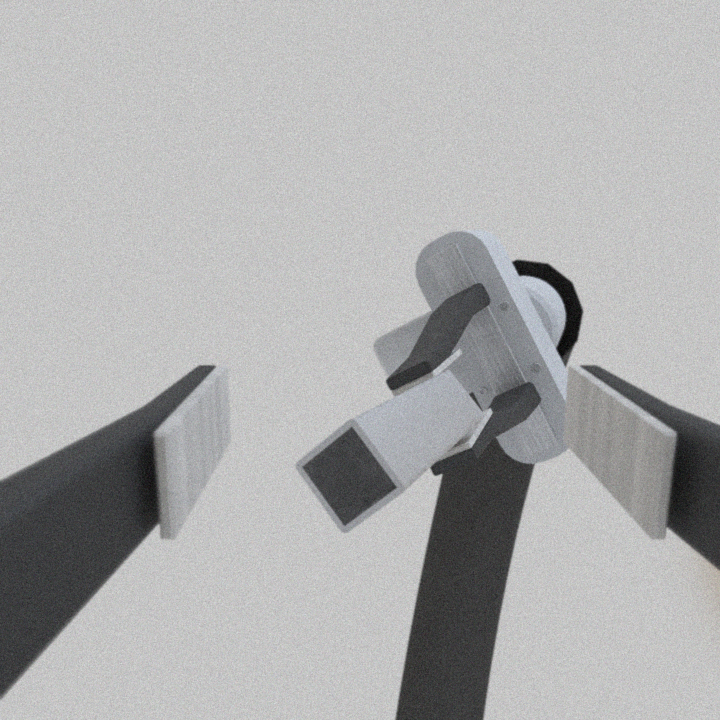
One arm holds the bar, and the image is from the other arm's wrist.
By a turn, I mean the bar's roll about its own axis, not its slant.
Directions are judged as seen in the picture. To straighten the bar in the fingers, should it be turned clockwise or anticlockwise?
Clockwise
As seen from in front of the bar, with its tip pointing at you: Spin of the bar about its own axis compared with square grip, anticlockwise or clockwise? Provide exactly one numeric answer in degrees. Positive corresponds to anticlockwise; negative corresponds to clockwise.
13
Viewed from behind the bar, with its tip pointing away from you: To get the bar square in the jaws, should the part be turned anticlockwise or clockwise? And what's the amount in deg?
13 degrees anticlockwise
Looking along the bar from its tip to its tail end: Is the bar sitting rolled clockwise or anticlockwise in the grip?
Anticlockwise
